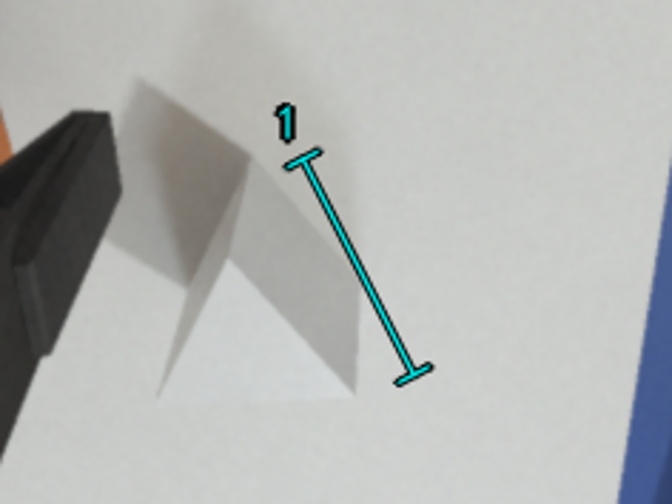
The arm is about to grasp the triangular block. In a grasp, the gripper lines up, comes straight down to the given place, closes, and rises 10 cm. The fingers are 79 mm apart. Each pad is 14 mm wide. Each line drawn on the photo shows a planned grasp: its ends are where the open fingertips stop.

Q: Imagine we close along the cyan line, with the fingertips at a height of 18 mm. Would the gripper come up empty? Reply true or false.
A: true
